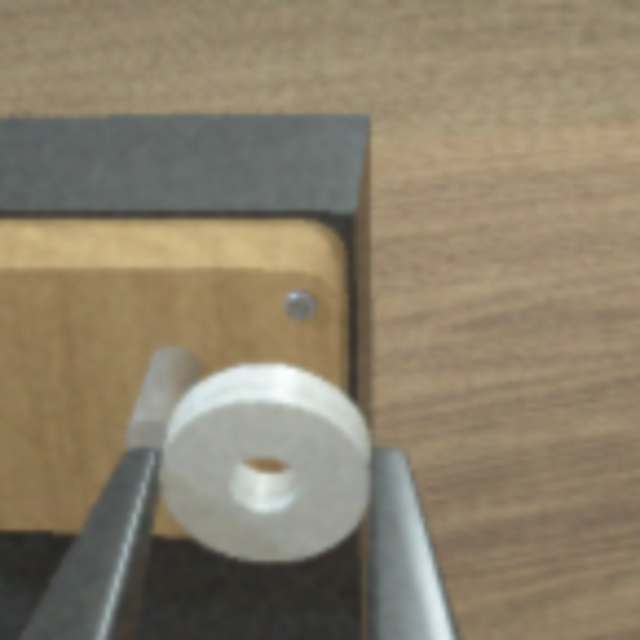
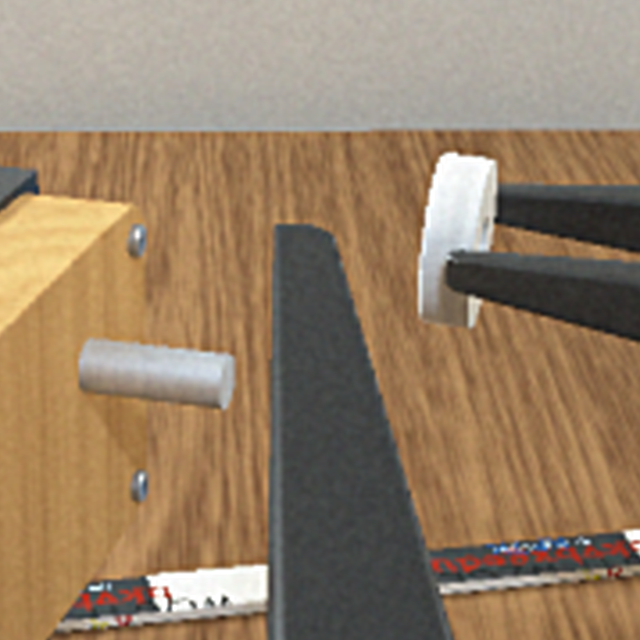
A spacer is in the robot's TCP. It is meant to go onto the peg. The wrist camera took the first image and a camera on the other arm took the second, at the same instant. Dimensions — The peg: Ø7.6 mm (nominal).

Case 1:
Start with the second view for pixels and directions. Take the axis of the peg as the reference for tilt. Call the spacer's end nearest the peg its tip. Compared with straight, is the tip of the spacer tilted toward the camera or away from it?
The tip is tilted 3° toward the camera.
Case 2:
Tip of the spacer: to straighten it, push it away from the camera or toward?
Away
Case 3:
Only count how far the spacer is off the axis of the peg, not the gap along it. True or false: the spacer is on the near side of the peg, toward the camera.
False
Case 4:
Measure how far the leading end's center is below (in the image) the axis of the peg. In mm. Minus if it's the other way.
-23.0
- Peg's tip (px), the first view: (151, 441)
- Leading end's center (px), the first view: (268, 447)
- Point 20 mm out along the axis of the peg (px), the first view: (122, 529)
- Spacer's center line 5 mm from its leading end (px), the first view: (265, 474)
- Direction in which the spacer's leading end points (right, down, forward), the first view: [0.00, -0.60, 0.80]
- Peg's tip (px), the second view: (227, 382)
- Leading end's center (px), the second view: (433, 238)
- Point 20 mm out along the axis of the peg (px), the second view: (370, 399)
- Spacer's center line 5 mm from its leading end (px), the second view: (468, 242)
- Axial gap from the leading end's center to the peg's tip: 23.9 mm
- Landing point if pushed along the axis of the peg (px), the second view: (268, 221)
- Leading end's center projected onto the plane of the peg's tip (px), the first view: (289, 343)
